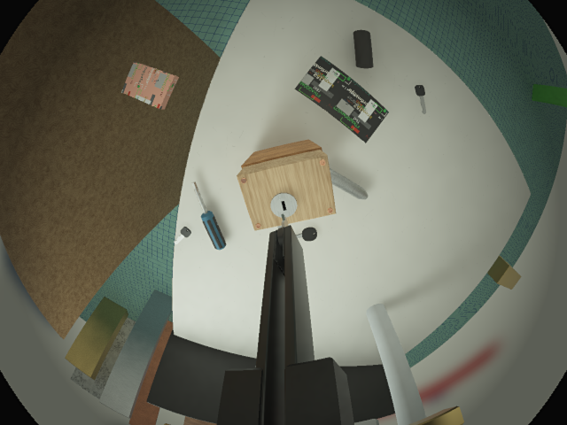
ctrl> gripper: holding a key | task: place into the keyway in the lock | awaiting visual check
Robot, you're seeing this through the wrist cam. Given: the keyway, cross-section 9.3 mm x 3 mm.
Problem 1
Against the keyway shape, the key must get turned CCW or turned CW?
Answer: CW
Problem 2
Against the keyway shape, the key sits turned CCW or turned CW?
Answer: CCW
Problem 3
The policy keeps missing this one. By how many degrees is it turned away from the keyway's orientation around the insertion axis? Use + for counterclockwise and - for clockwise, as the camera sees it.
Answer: 11.0°
